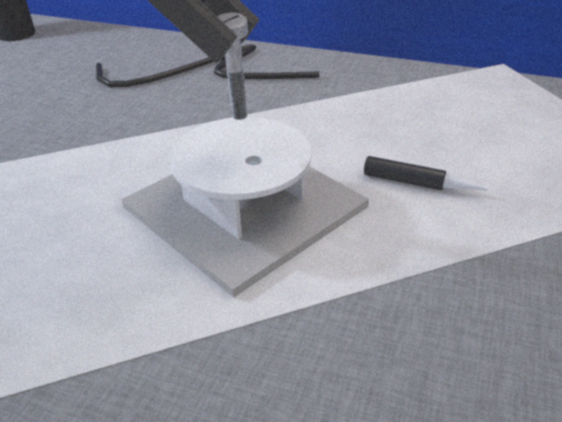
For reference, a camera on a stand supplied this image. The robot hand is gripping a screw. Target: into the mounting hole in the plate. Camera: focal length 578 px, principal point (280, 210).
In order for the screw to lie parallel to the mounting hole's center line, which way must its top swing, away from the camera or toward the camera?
Away
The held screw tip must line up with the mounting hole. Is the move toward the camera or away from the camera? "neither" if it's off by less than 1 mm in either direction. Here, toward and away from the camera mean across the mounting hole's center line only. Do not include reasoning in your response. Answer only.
Toward
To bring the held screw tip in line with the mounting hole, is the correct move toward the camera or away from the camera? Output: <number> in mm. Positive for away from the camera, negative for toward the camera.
-9
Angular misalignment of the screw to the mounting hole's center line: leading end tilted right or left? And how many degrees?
Right, 1.4°
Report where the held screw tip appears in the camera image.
(239, 116)
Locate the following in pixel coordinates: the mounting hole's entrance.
(253, 160)
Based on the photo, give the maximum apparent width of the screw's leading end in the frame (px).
15 px
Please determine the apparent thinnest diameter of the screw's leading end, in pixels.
9 px
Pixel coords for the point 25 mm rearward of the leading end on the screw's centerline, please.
(236, 81)
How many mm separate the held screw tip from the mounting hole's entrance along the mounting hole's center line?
28 mm
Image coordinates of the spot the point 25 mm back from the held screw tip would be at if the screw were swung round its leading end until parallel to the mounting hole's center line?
(237, 79)
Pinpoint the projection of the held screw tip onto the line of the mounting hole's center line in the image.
(251, 122)
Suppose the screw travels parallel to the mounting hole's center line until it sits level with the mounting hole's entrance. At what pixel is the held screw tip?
(242, 153)
